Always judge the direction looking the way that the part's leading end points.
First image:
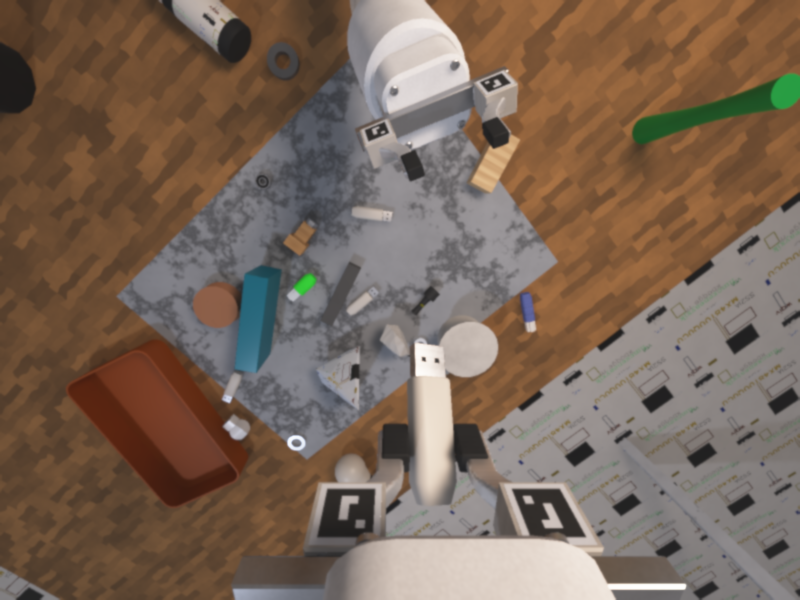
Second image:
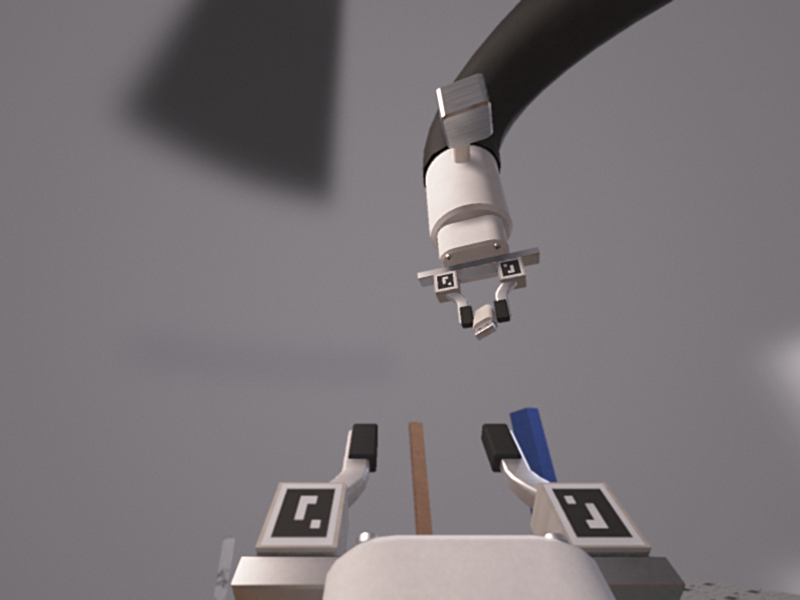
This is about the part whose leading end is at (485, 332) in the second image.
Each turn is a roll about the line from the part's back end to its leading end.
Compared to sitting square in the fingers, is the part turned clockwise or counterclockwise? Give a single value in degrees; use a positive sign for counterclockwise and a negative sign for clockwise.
-22.6
